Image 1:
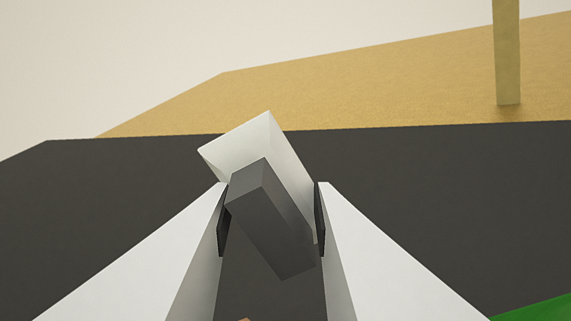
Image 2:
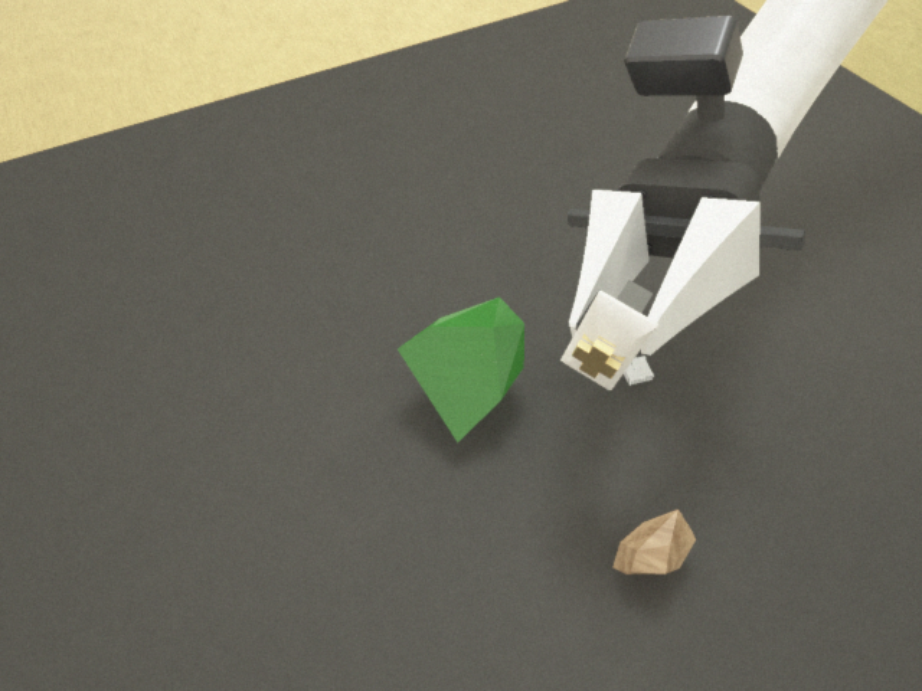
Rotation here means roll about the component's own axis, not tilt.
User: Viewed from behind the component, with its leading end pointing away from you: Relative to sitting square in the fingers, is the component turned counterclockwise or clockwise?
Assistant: counterclockwise
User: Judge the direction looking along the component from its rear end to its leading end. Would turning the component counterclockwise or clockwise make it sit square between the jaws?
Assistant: clockwise
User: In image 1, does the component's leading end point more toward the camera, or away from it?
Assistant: away
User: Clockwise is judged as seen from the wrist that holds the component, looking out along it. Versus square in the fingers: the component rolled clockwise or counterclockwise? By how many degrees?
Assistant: counterclockwise, 29 deg
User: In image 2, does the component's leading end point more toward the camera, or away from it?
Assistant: toward
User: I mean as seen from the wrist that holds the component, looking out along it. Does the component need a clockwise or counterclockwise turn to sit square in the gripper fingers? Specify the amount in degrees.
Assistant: clockwise, 29 deg
